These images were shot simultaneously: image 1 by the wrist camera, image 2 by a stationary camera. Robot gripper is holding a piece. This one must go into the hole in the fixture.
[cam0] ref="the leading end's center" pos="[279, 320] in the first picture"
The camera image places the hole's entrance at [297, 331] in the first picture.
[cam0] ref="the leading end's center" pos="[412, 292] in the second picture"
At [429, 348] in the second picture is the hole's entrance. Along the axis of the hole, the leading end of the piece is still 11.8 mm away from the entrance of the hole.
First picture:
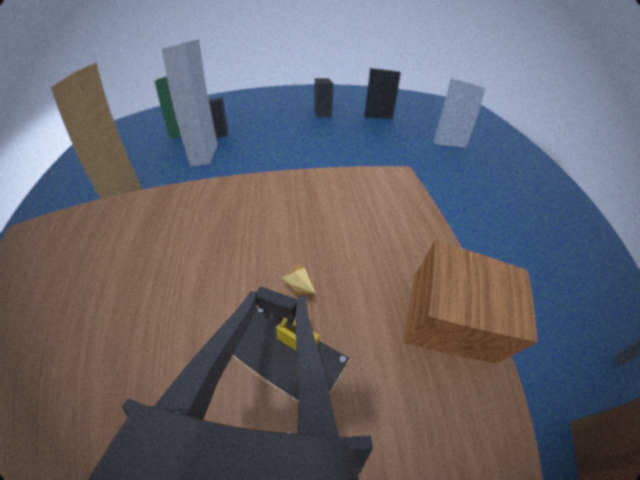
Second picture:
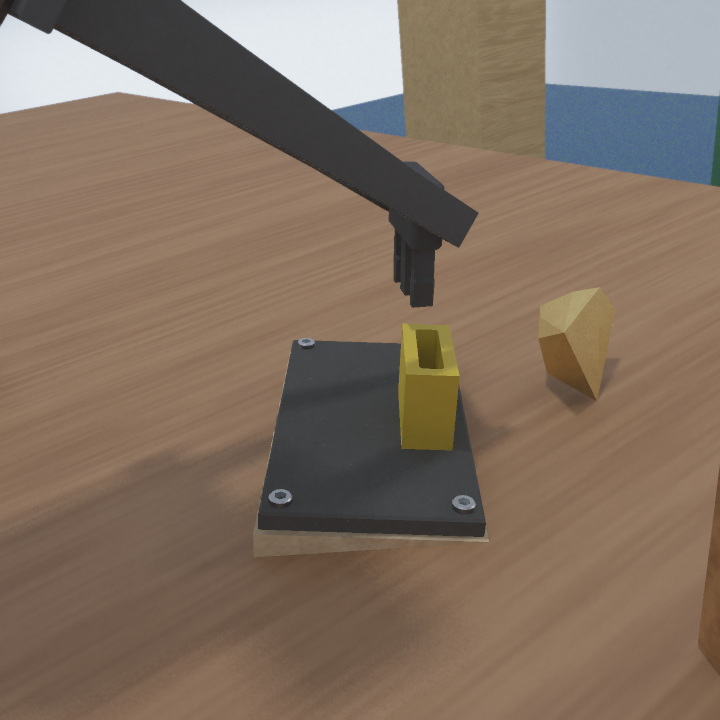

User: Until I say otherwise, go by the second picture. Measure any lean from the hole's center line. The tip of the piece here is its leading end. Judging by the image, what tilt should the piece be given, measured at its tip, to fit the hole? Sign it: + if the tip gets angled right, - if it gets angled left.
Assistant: -2°

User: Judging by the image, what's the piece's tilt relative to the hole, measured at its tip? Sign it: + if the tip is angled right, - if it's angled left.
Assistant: 2°

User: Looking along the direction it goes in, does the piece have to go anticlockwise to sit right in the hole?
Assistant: No

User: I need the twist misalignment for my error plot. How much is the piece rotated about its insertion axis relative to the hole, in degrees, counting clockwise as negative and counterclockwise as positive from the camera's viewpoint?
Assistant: 13°

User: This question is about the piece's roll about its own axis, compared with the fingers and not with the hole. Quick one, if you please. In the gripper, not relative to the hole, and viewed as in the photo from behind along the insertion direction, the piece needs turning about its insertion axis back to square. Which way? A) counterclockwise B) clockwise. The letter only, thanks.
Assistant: A

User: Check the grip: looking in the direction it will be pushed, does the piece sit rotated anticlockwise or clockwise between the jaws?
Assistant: It sits rotated clockwise between the jaws.

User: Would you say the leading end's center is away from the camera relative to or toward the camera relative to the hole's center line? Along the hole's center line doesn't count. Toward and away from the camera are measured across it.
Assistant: away

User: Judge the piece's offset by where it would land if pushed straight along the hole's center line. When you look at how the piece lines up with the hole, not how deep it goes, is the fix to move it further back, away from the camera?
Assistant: No
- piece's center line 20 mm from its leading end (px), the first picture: [277, 309]
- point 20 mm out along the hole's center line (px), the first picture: [298, 321]
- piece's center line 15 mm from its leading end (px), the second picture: [413, 247]
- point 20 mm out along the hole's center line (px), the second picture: [433, 287]
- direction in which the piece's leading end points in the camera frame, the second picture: [0.00, 0.90, 0.45]
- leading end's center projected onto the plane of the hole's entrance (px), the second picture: [410, 326]
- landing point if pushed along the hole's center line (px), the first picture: [279, 326]

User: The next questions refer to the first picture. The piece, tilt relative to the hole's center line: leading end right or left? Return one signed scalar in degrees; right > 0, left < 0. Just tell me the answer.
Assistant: 1
